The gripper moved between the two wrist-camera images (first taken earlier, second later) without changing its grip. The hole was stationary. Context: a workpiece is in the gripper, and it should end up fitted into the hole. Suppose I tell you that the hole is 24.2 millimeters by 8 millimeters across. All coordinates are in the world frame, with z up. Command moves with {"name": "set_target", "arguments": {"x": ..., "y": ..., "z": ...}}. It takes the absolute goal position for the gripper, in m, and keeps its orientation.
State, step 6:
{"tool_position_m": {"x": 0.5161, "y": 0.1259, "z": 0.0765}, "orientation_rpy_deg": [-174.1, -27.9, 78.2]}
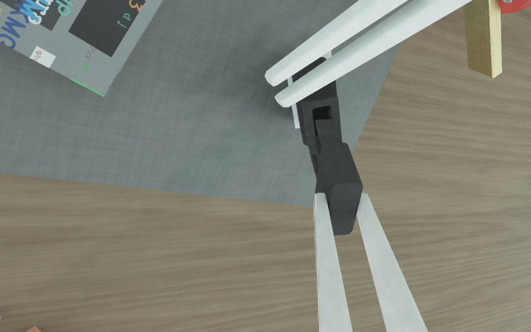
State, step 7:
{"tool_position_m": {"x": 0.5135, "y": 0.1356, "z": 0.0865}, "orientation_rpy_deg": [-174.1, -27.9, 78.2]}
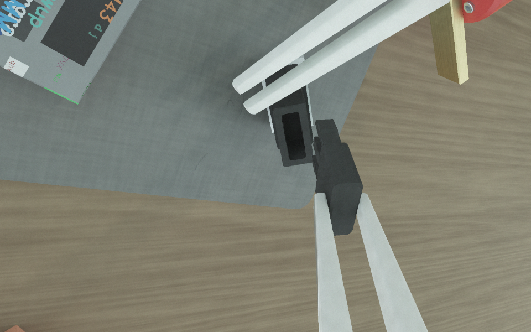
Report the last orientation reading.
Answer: [-174.1, -27.9, 78.2]
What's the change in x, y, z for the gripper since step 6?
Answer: {"x": -0.0026, "y": 0.0097, "z": 0.0100}
